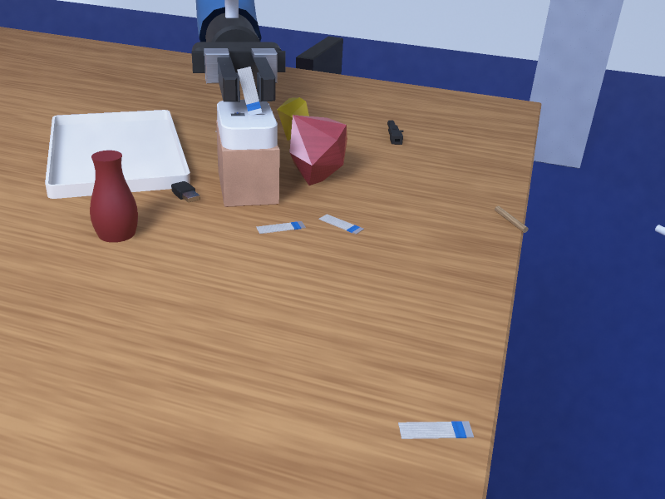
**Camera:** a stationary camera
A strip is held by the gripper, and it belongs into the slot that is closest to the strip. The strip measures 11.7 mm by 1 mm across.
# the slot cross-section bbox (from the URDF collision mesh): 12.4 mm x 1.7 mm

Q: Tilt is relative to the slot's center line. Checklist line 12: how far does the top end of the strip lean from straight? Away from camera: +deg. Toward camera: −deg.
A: 10.7°
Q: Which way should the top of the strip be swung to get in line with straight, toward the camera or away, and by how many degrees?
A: Toward the camera, 10.7°
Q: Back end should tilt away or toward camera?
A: toward
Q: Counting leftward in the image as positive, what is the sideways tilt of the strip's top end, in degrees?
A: 14.0°
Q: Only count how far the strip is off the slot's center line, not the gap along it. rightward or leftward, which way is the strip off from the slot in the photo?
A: leftward
